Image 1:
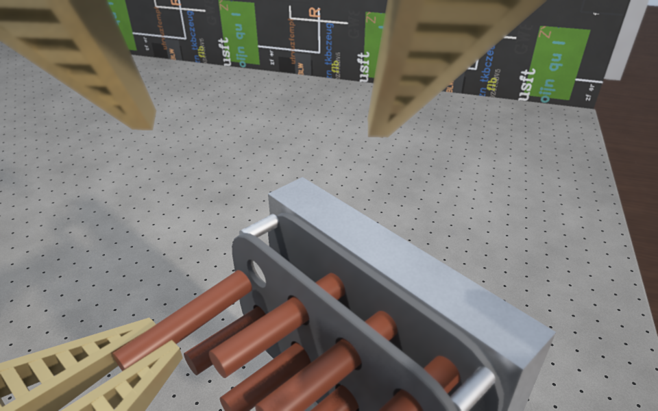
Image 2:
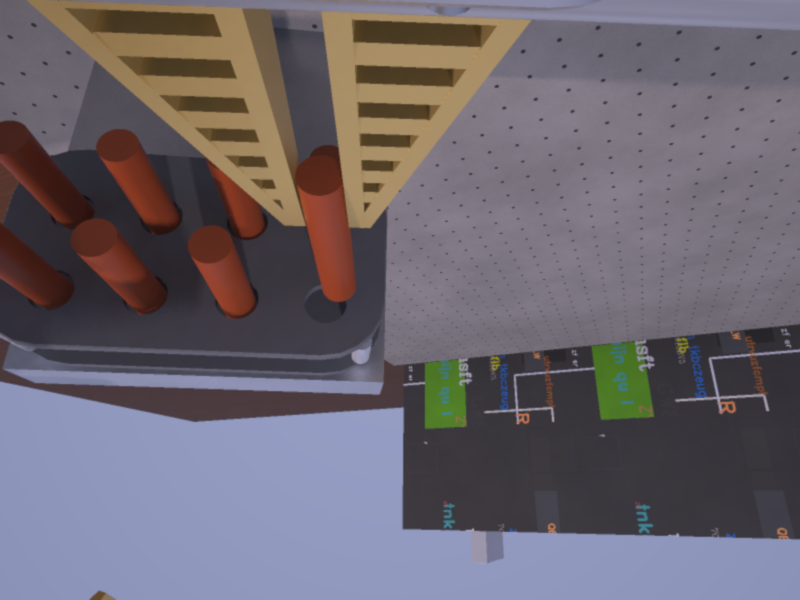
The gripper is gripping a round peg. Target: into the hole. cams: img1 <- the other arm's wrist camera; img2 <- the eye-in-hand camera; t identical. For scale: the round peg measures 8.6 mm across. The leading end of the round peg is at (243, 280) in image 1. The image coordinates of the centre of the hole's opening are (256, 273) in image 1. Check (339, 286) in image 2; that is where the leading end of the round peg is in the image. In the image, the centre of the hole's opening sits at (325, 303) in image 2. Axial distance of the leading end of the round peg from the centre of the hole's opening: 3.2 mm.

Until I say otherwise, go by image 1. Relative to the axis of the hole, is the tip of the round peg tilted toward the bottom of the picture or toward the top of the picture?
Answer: up
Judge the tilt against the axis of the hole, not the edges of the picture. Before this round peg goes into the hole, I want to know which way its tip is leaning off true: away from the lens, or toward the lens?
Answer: Away from the lens
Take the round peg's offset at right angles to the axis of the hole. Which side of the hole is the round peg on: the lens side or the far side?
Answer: the far side
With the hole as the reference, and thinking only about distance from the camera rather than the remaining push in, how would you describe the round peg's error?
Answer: Further from the camera than the target
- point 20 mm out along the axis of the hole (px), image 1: (204, 303)
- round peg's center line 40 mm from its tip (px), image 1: (138, 353)
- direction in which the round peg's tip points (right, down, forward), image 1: [0.68, -0.45, 0.57]
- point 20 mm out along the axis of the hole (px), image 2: (323, 270)
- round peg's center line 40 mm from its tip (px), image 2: (323, 193)
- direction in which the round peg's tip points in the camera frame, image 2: [-0.03, 0.39, 0.92]
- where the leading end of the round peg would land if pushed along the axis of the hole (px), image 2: (339, 291)
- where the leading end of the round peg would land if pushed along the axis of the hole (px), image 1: (251, 276)
